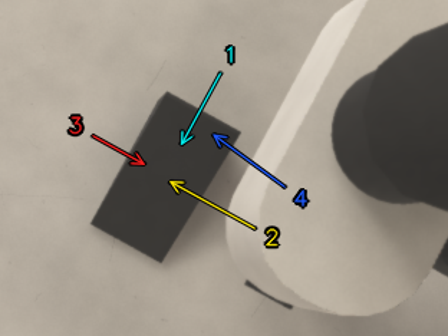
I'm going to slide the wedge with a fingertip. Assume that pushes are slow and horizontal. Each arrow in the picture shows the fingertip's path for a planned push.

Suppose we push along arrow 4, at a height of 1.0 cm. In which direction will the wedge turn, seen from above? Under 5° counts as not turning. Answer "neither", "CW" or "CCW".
CCW
